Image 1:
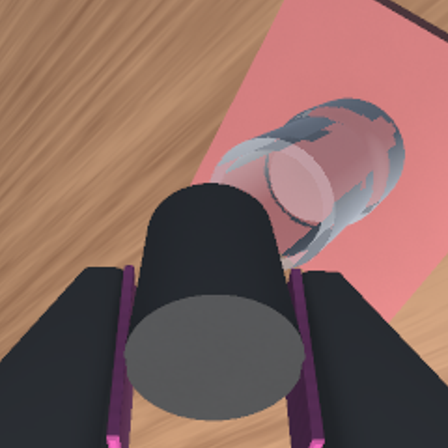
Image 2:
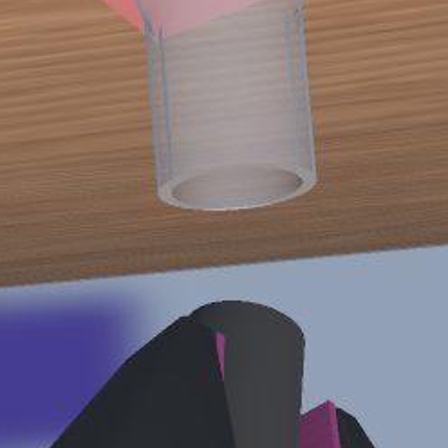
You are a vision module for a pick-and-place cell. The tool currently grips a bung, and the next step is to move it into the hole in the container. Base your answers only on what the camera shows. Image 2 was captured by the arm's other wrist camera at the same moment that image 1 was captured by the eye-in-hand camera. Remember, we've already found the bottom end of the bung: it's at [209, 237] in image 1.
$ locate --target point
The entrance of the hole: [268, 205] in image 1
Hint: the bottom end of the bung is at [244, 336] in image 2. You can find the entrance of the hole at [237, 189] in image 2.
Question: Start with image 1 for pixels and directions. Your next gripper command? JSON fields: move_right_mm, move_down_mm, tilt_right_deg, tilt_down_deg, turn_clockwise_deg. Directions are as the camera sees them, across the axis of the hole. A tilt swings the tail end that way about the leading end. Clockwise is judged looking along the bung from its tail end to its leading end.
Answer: {"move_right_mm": -0.2, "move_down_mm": 1.3, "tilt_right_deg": -28, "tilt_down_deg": -16, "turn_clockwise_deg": 0}
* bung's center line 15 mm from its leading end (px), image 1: [211, 294]
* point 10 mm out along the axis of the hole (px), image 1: [248, 218]
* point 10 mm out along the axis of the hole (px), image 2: [241, 244]
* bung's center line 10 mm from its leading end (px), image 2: [235, 385]
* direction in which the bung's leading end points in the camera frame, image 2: [0.16, -0.84, 0.52]
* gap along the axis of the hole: 26.6 mm
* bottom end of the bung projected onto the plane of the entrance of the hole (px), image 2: [232, 191]
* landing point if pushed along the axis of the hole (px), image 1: [269, 199]
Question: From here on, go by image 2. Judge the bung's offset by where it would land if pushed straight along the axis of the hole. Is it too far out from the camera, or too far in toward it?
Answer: Too far out from the camera, 0.9 mm.
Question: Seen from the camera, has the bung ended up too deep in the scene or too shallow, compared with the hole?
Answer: Too deep
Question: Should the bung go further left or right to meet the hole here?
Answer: right
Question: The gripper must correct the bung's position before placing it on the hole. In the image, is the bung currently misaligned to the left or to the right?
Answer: To the left
